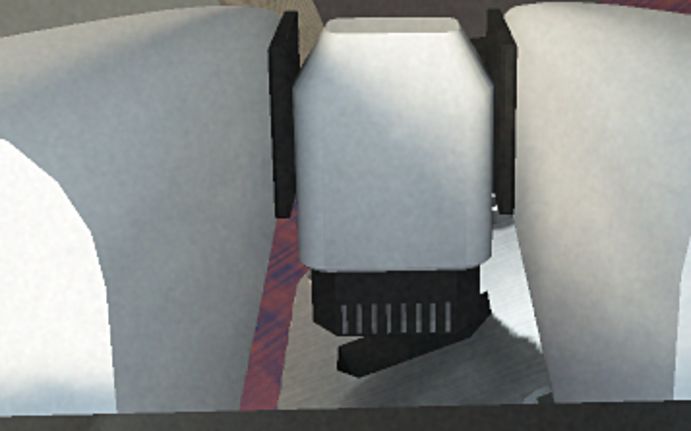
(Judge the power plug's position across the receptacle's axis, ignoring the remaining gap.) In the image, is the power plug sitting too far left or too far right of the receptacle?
Left
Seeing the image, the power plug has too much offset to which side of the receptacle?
The left
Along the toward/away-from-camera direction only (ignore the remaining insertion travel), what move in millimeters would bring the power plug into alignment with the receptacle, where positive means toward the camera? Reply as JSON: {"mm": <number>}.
{"mm": -0.7}
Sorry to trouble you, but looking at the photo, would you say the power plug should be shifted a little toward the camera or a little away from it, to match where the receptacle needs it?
away
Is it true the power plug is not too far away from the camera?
Yes
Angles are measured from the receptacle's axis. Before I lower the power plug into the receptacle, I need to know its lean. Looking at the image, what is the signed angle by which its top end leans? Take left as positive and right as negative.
-21°
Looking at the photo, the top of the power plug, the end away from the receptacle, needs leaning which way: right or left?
left
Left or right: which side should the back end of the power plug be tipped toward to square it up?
Left
